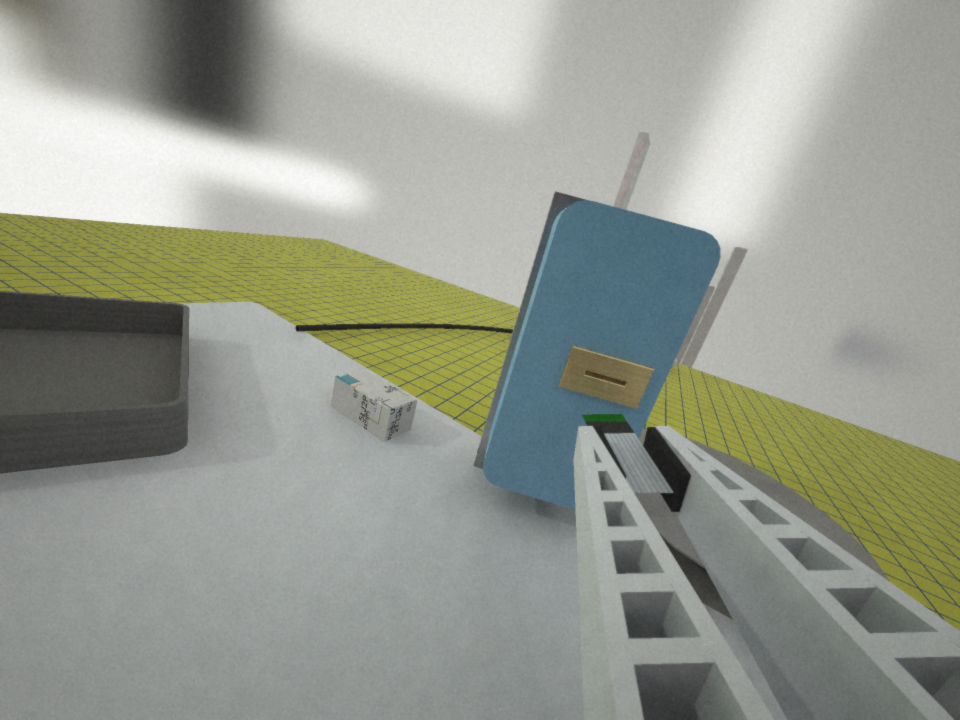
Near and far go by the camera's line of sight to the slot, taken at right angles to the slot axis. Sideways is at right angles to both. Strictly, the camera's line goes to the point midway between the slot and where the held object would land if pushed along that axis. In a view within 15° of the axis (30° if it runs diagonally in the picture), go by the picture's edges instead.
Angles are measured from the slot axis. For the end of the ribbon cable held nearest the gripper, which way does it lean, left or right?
right
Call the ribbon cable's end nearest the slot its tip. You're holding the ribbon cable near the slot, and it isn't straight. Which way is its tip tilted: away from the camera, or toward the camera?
toward
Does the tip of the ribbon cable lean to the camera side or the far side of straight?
It leans to the camera side, by 10.0°.
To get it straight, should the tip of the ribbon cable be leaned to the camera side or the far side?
Lean it 10.0° to the far side.
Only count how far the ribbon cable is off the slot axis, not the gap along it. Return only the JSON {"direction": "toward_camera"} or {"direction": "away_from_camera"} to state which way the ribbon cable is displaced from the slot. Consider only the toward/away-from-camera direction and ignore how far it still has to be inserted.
{"direction": "away_from_camera"}
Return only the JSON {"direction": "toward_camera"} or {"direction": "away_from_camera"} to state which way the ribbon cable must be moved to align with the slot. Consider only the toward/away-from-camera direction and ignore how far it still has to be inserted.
{"direction": "toward_camera"}
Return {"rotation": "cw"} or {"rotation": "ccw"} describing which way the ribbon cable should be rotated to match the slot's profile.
{"rotation": "cw"}
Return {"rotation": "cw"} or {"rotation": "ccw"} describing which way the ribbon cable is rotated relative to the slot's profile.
{"rotation": "ccw"}
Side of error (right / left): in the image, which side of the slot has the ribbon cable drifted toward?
Left
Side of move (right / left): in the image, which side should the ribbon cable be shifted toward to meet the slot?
Right
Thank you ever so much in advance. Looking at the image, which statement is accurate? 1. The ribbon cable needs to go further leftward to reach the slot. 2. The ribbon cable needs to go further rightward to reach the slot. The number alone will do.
2
